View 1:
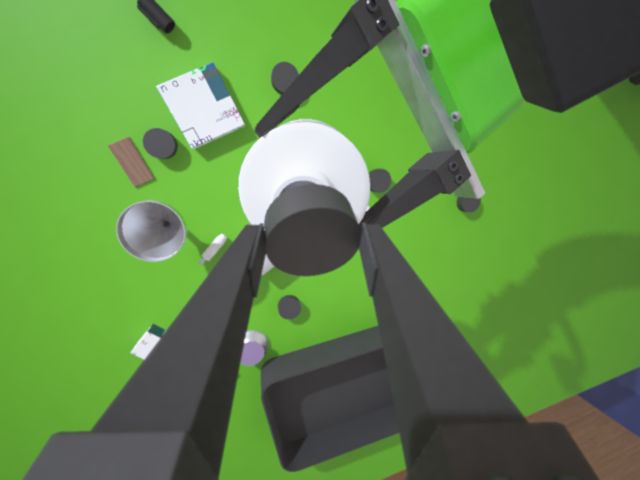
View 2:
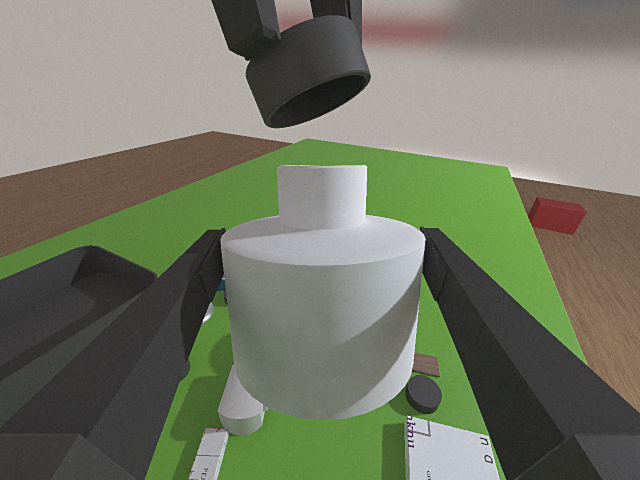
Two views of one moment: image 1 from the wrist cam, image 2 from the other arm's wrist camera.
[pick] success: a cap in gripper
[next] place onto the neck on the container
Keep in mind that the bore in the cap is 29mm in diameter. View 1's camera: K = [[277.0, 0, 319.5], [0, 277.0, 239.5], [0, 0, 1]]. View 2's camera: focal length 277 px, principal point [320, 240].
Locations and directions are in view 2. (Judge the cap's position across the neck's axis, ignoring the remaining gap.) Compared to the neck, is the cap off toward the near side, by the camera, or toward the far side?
Toward the near side, 2.2 mm.
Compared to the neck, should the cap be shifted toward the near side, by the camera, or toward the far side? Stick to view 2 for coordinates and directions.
Toward the far side, 2.2 mm.
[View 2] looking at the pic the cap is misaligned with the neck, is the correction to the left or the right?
to the right
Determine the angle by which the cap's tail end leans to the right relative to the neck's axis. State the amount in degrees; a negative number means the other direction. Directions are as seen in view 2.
-21
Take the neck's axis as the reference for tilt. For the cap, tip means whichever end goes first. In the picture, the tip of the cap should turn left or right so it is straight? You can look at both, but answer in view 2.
left
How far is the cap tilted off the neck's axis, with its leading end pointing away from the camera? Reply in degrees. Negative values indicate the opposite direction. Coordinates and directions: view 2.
-5
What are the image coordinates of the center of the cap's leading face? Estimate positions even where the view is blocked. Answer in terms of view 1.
[309, 221]
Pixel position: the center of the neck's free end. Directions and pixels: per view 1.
[303, 207]
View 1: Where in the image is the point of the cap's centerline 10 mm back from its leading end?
[313, 240]
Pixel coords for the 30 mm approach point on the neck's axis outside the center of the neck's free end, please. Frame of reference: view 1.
[300, 237]
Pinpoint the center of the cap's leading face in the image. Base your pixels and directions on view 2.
[317, 103]
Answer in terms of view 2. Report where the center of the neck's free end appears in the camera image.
[321, 165]
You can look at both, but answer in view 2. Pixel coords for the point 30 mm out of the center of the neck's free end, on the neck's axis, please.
[321, 54]
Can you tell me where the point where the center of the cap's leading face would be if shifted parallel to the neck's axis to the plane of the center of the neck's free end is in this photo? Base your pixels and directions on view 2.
[318, 165]
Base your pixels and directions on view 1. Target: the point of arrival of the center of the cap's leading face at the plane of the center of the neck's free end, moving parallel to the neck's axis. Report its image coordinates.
[309, 206]
